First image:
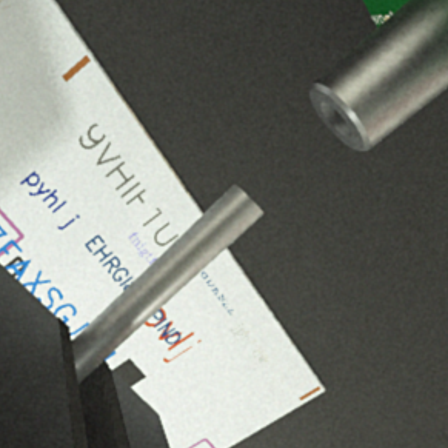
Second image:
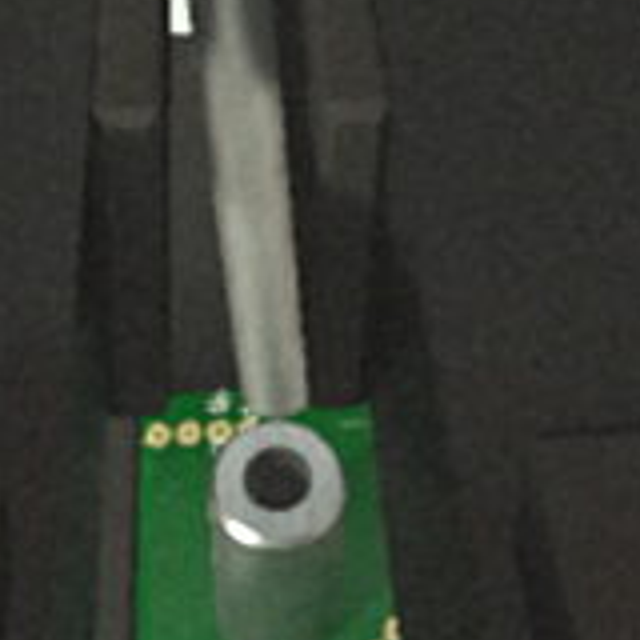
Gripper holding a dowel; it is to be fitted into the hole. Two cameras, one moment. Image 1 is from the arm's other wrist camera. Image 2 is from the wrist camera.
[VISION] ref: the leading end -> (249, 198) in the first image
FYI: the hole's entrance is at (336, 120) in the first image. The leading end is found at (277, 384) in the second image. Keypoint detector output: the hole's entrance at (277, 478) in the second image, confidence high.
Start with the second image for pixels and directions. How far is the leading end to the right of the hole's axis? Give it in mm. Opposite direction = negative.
0.0

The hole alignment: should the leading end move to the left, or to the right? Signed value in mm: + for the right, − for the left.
0.0

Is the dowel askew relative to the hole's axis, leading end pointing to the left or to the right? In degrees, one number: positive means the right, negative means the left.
4

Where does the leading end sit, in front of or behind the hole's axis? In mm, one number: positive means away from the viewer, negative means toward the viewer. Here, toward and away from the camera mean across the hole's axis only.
-1.2
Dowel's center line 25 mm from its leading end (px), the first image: (89, 349)
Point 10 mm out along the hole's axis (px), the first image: (255, 186)
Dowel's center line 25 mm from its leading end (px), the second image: (241, 87)
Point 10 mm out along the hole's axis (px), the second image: (277, 381)
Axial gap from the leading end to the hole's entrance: 11.5 mm
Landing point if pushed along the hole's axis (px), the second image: (278, 496)
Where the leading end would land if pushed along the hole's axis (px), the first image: (342, 122)

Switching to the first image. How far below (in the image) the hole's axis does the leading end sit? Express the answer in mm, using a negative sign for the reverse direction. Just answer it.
0.6

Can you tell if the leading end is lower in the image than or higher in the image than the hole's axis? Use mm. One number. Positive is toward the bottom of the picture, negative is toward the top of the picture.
0.6
